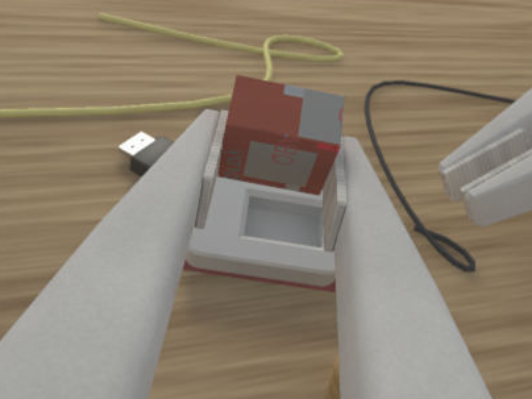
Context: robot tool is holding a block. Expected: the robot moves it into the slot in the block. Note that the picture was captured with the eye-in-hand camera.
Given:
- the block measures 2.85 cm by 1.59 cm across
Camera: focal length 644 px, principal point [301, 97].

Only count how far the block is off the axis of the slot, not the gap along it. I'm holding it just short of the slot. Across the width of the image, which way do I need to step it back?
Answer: To the right.

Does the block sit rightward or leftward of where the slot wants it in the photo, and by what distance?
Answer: Leftward, 10 mm

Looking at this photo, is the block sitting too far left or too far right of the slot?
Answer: It's sitting too far left.

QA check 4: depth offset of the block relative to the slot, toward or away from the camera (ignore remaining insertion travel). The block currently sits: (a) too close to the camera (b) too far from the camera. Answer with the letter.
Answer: a
